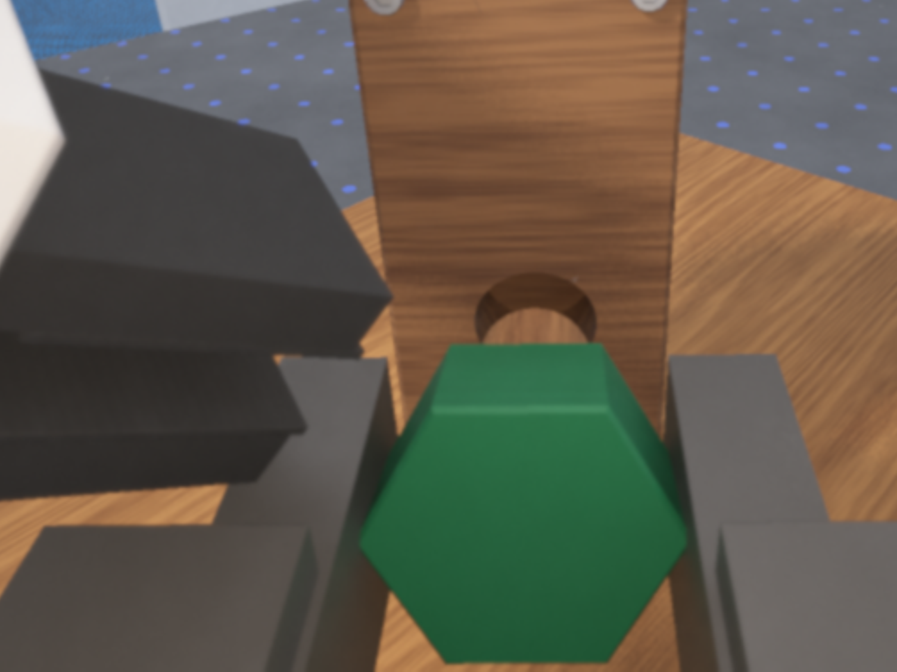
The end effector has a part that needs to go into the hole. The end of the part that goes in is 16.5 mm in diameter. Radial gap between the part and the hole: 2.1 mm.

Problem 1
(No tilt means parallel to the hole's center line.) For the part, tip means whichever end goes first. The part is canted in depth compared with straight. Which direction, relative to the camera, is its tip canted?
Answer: Away from the camera

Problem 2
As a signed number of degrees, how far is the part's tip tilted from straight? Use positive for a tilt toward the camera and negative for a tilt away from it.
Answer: -15.4°

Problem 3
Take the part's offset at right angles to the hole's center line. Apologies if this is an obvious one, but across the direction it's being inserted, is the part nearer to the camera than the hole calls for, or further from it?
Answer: nearer

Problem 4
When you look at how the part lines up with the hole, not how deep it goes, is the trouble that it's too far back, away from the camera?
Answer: No
